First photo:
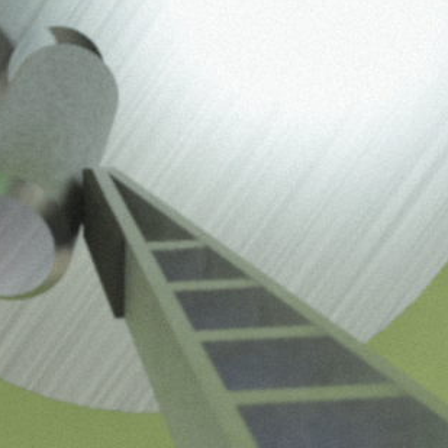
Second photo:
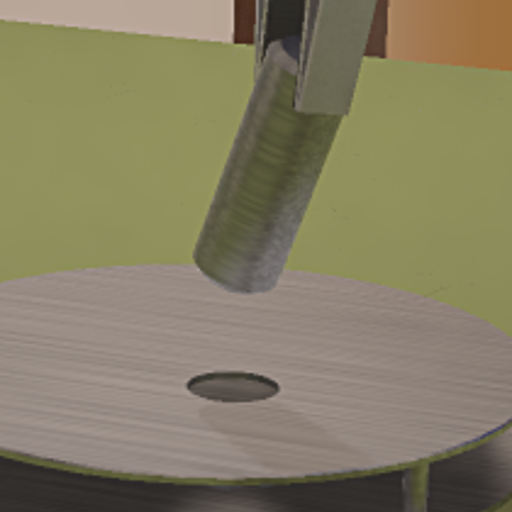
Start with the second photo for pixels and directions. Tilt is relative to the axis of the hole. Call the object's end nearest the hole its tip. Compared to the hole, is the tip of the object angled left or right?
Left.

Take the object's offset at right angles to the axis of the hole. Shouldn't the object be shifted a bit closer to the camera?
No

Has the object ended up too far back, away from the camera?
No

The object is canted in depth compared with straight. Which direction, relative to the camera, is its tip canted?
Away from the camera

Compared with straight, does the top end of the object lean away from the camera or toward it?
toward

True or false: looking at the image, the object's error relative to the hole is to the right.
False

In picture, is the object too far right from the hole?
No
